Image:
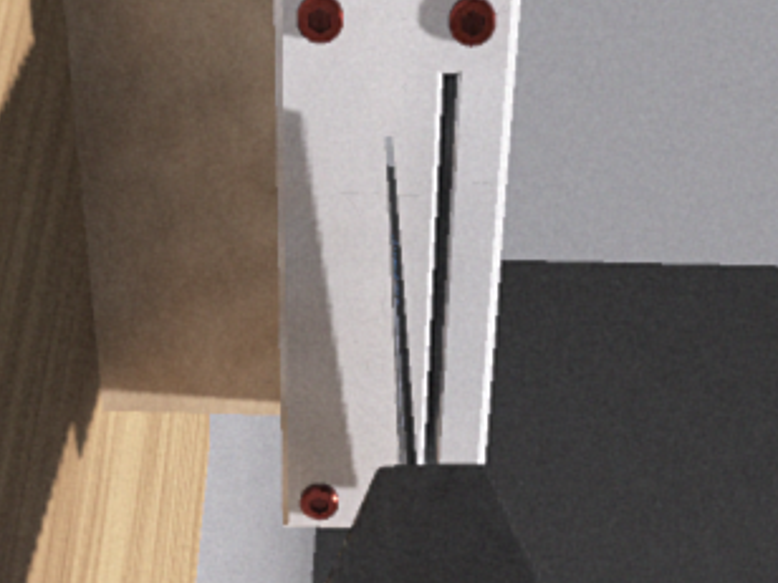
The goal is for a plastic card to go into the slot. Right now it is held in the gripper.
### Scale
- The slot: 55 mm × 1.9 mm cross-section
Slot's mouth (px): [439, 285]
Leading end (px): [396, 334]
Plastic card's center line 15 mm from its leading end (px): [400, 394]
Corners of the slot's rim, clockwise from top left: [442, 78], [457, 78], [436, 461], [423, 461]
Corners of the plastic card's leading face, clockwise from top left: [385, 147], [393, 146], [405, 494], [399, 494]
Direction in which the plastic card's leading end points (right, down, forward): [0.00, -0.66, 0.75]
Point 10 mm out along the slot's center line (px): [440, 321]
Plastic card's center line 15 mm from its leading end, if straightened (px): [395, 391]
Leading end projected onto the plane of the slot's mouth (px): [396, 321]

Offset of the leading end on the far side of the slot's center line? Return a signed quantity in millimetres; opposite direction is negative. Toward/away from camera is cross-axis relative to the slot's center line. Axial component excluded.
5.1

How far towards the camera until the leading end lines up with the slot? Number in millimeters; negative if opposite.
5.1

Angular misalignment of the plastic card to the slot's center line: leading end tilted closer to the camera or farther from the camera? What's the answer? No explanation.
Closer

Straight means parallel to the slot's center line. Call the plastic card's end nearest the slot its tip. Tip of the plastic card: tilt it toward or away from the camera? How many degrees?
Away, 2°

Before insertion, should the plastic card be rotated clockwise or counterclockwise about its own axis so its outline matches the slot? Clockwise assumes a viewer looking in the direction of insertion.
Clockwise

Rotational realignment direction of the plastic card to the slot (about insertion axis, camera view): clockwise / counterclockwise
clockwise

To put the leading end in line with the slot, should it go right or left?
Right

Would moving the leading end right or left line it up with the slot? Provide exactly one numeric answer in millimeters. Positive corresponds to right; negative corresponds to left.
5.6

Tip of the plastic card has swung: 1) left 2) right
1
